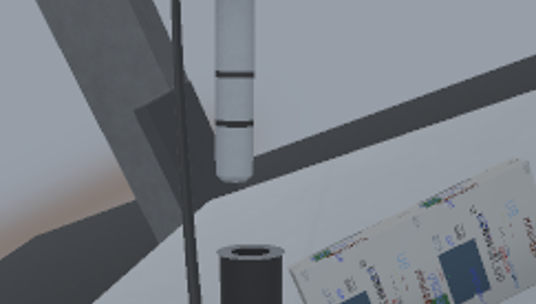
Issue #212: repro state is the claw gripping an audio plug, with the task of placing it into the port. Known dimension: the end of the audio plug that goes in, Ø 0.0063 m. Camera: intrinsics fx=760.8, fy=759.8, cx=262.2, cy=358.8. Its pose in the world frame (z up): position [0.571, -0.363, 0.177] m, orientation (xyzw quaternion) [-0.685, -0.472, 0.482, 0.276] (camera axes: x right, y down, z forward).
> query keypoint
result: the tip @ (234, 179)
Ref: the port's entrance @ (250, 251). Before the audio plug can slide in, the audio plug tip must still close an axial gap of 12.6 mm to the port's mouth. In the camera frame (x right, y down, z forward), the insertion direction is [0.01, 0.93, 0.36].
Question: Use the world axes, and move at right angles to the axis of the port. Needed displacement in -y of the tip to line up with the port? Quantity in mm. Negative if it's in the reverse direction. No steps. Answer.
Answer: -2.5
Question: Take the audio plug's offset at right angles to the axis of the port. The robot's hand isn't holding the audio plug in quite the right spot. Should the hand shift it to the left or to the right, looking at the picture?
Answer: It should shift it to the right.
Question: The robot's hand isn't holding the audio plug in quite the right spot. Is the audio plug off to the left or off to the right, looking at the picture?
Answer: It's off to the left.
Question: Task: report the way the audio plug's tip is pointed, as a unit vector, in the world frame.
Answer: [-0.02, -0.42, -0.91]
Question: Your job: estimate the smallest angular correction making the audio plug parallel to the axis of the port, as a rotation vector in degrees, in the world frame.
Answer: [1, -3, 1]
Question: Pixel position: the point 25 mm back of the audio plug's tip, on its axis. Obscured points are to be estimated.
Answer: (234, 19)
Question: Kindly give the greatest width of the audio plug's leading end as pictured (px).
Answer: 26 px
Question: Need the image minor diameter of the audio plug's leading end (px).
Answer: 5 px
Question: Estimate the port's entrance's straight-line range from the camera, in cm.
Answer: 13.6 cm
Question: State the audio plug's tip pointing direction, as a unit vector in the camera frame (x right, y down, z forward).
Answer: [-0.02, 0.92, 0.40]
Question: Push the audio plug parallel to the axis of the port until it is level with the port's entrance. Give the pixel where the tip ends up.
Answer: (235, 252)
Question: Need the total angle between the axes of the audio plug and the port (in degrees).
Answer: 3.1°
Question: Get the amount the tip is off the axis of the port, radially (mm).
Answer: 2.7 mm
